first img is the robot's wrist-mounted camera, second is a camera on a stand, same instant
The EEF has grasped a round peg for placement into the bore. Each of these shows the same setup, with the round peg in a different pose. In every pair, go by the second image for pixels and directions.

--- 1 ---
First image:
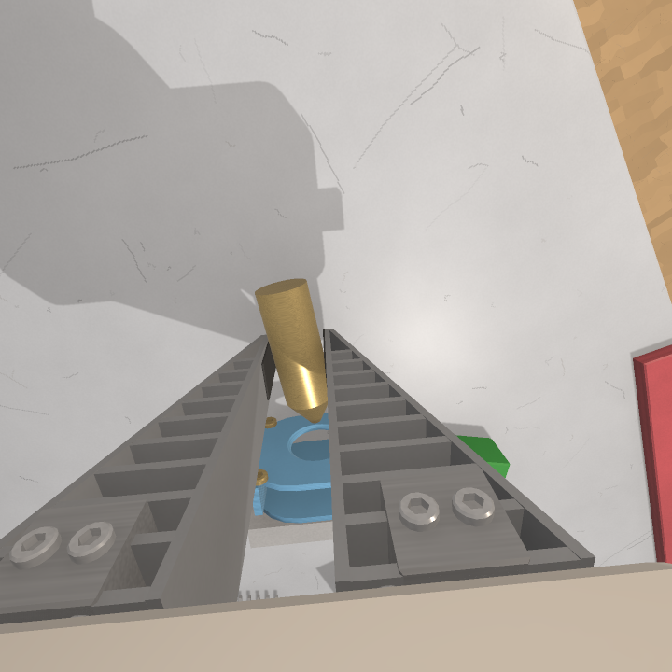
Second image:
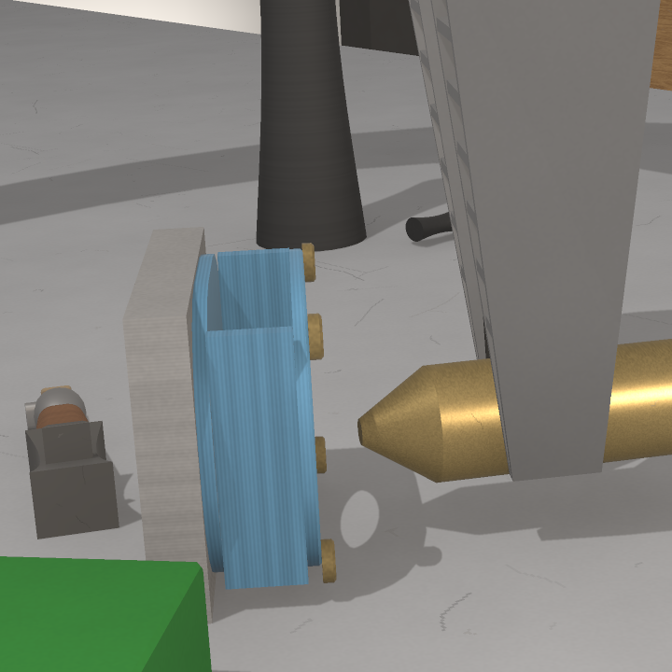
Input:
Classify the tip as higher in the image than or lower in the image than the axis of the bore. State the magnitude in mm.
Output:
Lower, 3.7 mm

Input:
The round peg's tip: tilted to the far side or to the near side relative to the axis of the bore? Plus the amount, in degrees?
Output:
Near side, 7 degrees

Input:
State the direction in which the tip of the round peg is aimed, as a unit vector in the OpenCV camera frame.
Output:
[-0.98, 0.10, -0.14]

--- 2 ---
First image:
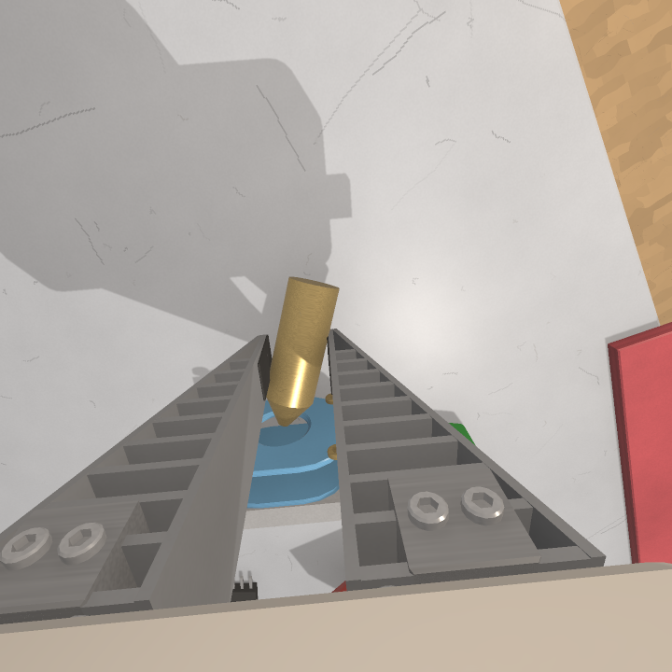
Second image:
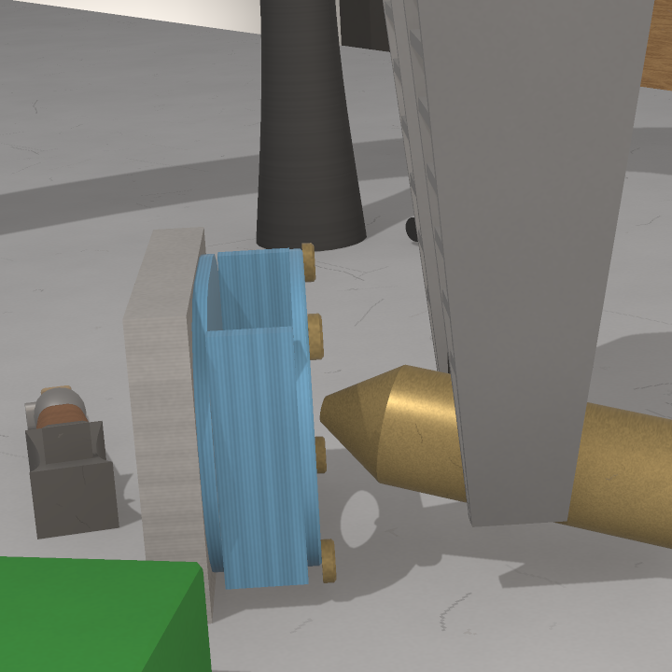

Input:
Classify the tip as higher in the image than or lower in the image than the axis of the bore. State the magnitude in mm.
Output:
Higher, 0.5 mm

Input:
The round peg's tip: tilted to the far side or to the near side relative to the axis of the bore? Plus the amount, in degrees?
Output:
Far side, 14 degrees

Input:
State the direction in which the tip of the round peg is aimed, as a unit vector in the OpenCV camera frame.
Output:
[-0.96, -0.20, 0.22]

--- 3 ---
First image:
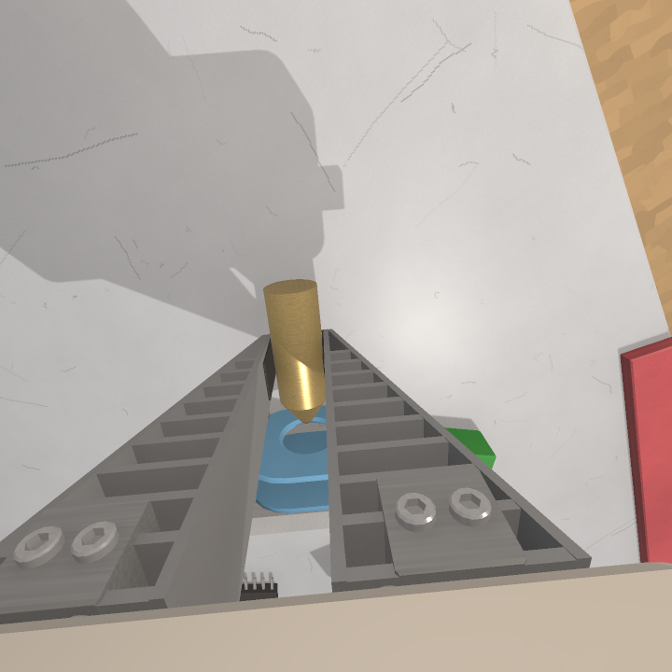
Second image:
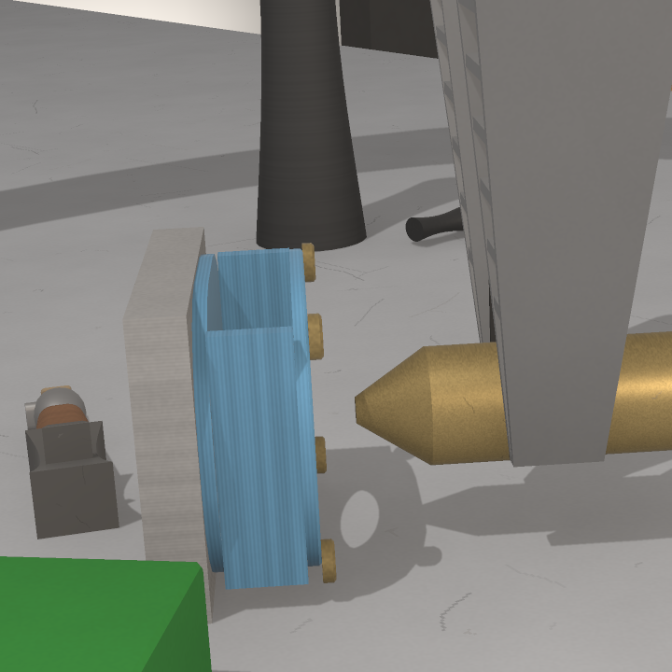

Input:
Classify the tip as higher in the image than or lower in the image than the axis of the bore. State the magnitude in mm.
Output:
0.0 mm

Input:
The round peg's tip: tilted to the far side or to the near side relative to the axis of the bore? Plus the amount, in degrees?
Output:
0 degrees

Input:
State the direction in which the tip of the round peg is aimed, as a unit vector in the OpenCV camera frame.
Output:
[-1.00, 0.06, -0.02]

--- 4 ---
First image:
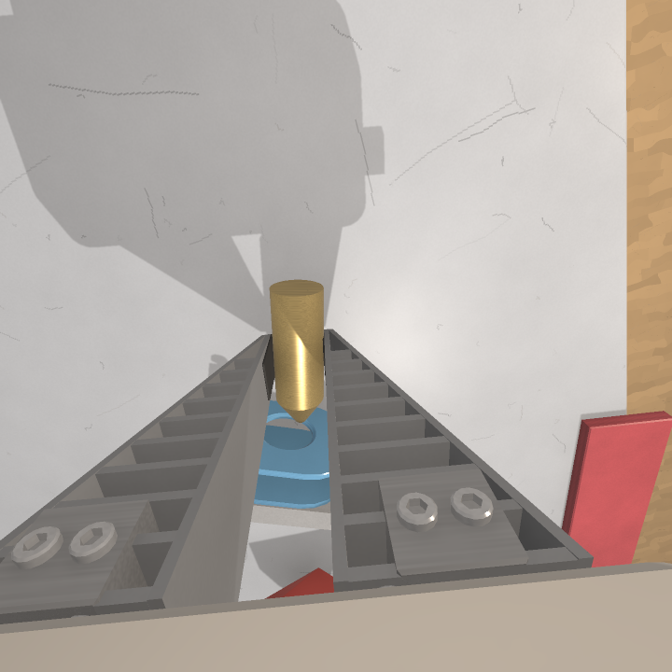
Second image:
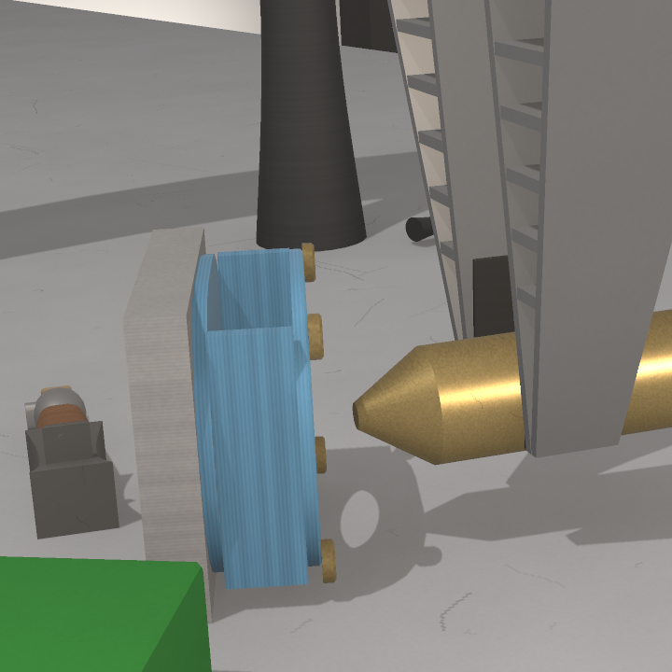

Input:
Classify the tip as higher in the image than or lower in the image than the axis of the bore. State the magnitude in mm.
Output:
Lower, 1.0 mm

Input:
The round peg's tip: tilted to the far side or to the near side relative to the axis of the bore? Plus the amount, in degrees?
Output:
Near side, 9 degrees

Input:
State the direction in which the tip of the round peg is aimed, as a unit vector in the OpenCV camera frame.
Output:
[-0.97, 0.14, -0.18]
